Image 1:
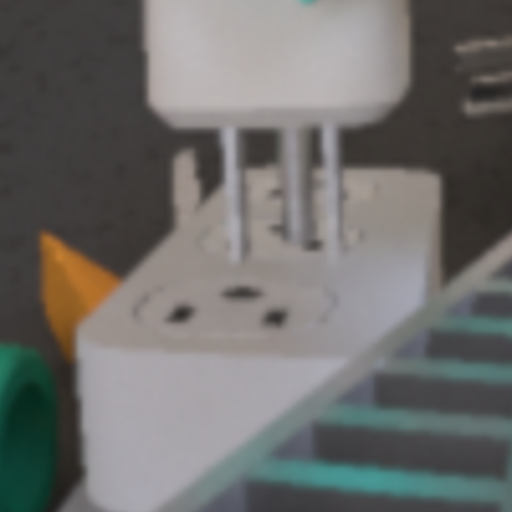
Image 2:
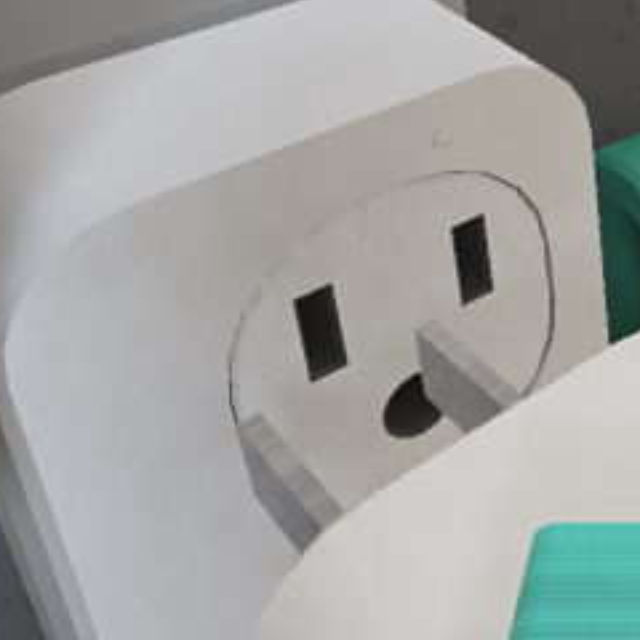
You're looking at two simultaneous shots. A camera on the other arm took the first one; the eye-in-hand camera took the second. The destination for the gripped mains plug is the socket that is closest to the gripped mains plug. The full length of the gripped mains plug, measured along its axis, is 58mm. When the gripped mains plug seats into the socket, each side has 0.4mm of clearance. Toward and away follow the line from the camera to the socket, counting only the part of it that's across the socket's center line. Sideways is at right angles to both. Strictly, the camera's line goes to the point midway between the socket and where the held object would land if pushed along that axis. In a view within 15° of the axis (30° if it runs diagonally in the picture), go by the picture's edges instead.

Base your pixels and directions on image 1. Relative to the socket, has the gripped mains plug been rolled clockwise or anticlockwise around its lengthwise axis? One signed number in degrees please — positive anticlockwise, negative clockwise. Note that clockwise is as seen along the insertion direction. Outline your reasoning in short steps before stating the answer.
Across its tip, its midline runs from (242, 252) to (346, 250)
Matched to the socket, that would run from (242, 252) to (346, 250)
So it's rolled about 0°
Answer: 0
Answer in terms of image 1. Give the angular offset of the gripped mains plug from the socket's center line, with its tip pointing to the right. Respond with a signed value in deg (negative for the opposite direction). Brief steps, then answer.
Tip at (294, 251)
30 mm back along its center line: (284, 26)
If it were straight, that would be at (294, 27)
The difference has a component of 9.3 px to the left
At about 7.64 px/mm, that's 9.3 / 7.64 = 1.2 mm
Its rear end leans asin(1.2 / 30) = 2° that way, so its tip points to the right
Answer: 2
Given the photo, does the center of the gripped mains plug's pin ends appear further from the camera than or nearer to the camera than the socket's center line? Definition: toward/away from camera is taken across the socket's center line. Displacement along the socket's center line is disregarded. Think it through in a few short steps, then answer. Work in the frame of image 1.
Image 1: tip at (294, 251), socket at (235, 305)
Image 2: tip at (355, 455), socket at (409, 347)
Let g be the gap along the axis, d the offset away from image 1's camera, and s the offset to the right in image 1
s ≈ 8.1 mm
In image 1 it looks 7.0 mm out along the axis: 0.96 g + 0.28 d - 0.01 s = 7.0
In image 2 it looks 2.9 mm out along the axis: 0.69 g + 0.7 d - 0.19 s = 2.9
Solving: g = 7.8 mm, d = -1.3 mm
Answer: nearer
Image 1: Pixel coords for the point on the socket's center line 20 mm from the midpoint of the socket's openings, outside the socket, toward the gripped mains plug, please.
(232, 160)
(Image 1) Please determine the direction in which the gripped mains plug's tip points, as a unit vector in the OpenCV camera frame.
[0.02, 0.99, 0.15]
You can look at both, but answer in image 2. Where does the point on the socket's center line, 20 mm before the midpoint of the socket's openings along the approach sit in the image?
(550, 492)
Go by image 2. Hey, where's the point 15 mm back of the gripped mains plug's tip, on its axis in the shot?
(474, 584)
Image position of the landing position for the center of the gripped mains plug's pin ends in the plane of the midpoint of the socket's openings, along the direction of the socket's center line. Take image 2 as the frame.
(308, 398)
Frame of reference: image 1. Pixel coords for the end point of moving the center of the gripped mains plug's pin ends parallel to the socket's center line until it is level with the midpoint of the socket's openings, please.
(294, 307)
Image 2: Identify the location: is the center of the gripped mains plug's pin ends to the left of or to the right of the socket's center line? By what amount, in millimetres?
left, 7.6 mm
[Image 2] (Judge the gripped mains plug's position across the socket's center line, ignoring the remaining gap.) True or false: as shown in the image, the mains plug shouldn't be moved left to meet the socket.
True
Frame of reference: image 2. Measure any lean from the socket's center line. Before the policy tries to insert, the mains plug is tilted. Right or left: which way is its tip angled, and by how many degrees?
Left, 2 degrees
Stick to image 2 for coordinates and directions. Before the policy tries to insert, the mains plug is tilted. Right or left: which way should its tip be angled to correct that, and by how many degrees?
Right, 2 degrees
